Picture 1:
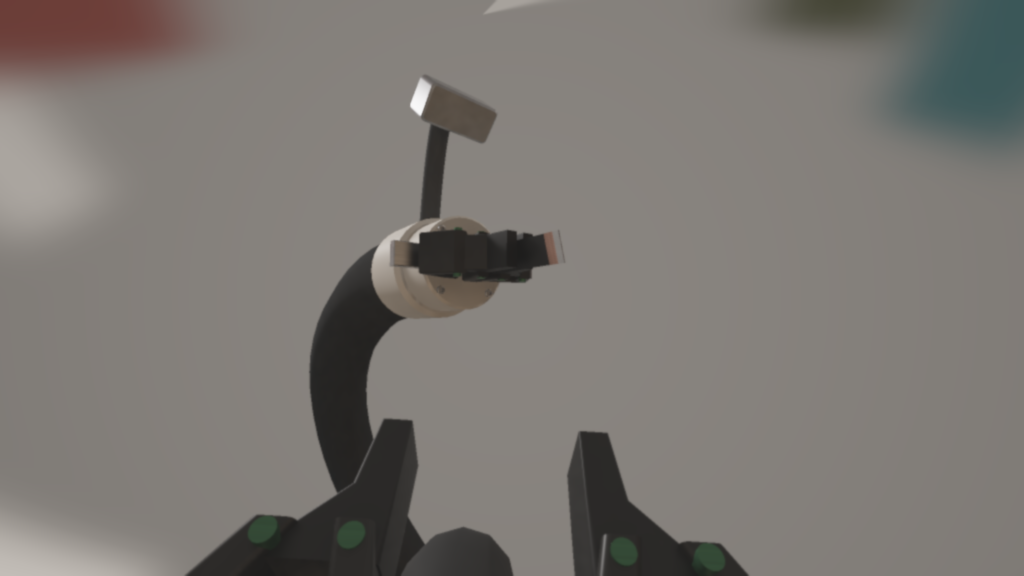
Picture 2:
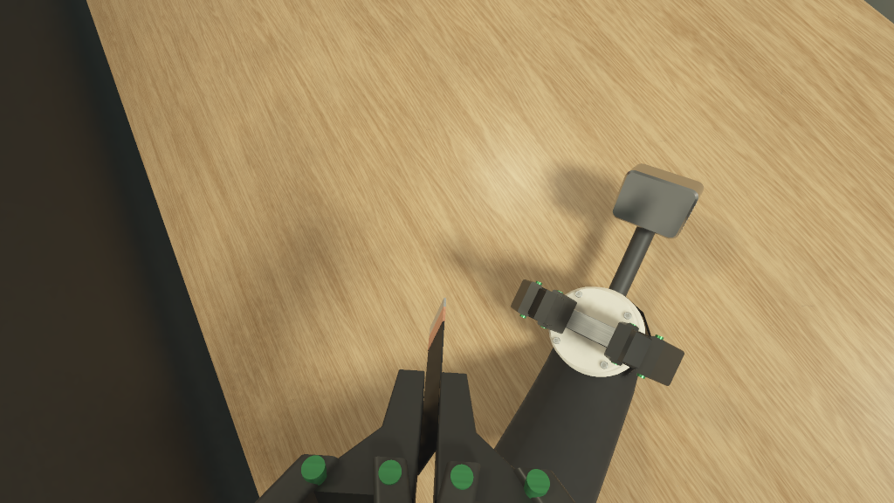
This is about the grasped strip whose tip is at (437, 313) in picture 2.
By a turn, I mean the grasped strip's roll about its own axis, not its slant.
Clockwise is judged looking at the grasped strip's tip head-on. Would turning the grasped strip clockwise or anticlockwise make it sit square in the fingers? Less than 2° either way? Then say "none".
clockwise
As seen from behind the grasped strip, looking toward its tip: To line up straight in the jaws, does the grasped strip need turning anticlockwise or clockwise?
anticlockwise
